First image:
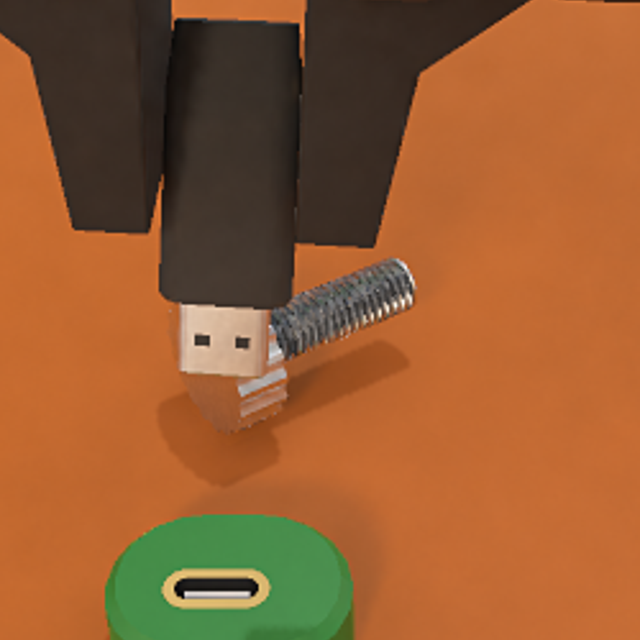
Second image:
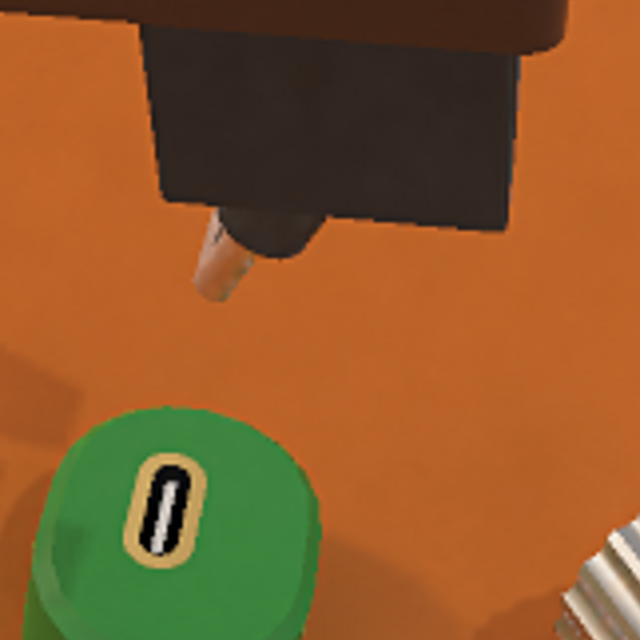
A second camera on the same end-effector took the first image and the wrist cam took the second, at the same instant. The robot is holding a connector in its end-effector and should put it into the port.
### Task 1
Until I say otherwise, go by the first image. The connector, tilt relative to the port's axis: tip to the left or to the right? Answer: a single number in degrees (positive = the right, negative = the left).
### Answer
-7

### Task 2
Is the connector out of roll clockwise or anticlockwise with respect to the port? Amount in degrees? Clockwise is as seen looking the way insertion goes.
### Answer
Clockwise, 1°

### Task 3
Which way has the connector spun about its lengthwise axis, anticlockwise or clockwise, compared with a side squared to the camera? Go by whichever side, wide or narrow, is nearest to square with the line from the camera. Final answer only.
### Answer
Clockwise

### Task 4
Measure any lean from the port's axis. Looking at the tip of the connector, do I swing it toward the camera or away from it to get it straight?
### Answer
Away

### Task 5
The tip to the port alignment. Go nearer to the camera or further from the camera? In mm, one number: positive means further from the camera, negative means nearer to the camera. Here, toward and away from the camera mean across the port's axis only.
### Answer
0
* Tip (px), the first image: (222, 372)
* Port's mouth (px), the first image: (216, 588)
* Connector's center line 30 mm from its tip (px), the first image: (236, 44)
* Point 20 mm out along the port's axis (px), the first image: (200, 431)
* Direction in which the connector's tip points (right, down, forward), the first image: [-0.04, 0.99, 0.15]
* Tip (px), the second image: (219, 255)
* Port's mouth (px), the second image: (165, 509)
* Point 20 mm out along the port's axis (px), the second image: (208, 307)
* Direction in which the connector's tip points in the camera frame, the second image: [-0.46, 0.66, 0.59]
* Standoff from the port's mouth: 27 mm
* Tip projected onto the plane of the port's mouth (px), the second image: (159, 536)
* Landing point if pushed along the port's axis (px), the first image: (241, 588)

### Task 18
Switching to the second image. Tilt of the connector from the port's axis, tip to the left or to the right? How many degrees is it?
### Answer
Left, 17°

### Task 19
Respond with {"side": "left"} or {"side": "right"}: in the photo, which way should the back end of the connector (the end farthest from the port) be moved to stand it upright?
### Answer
{"side": "left"}

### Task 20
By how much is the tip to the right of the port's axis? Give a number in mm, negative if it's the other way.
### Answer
0
